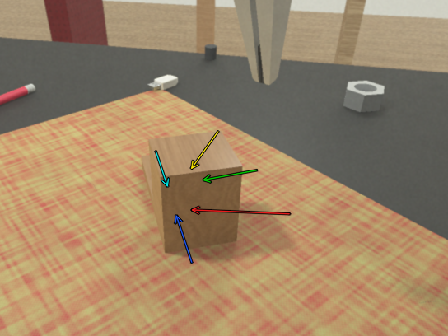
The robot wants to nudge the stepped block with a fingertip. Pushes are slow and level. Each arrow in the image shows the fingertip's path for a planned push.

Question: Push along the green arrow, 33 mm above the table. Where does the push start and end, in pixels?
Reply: From (256, 170) to (203, 179)

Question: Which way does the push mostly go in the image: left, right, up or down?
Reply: left

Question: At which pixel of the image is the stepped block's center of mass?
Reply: (189, 188)

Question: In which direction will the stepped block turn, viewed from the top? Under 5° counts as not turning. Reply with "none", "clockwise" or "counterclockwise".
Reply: none
